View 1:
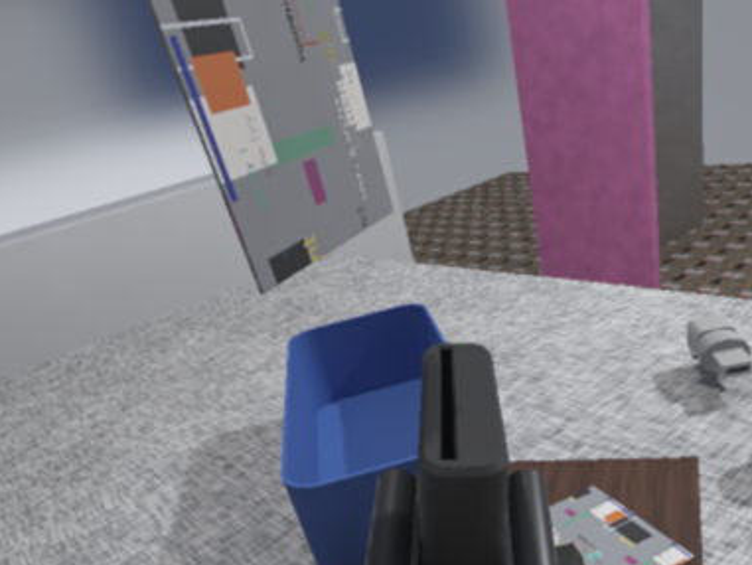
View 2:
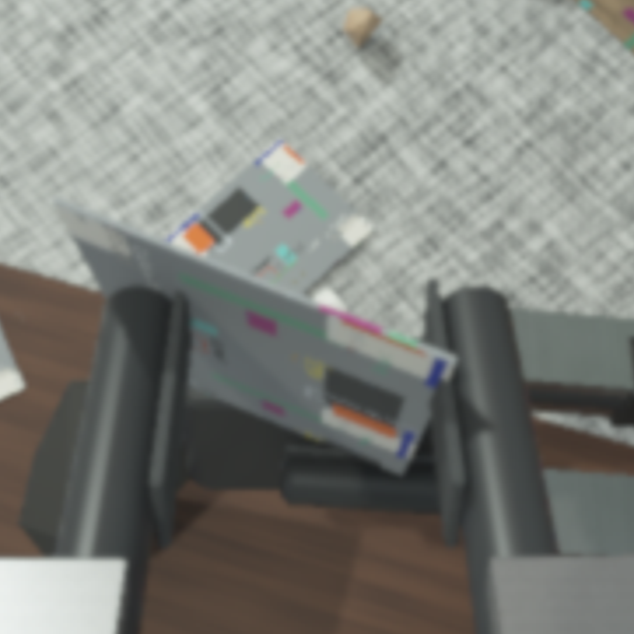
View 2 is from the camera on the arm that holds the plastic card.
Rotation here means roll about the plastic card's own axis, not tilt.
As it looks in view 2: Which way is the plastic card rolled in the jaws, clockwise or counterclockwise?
clockwise
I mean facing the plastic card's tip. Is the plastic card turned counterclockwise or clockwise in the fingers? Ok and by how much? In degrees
counterclockwise, 23°
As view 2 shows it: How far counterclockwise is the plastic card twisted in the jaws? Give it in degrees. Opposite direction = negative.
-23
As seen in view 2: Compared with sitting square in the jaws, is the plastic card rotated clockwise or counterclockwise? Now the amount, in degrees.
clockwise, 23°
